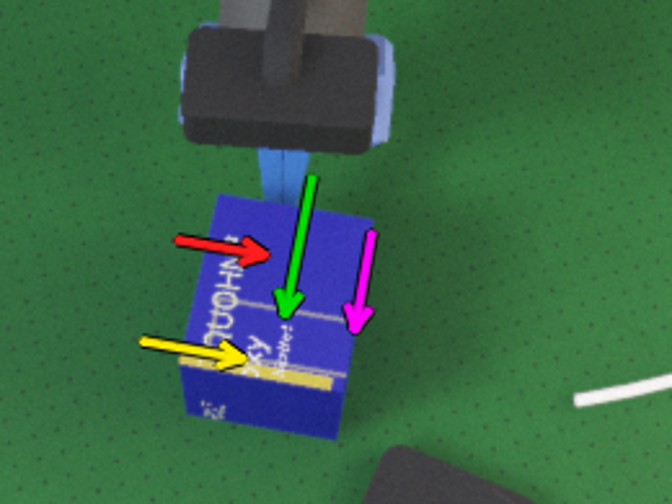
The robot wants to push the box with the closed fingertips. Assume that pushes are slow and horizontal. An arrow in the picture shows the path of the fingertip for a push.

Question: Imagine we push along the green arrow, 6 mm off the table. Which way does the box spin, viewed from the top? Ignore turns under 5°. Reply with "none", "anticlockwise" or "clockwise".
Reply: none
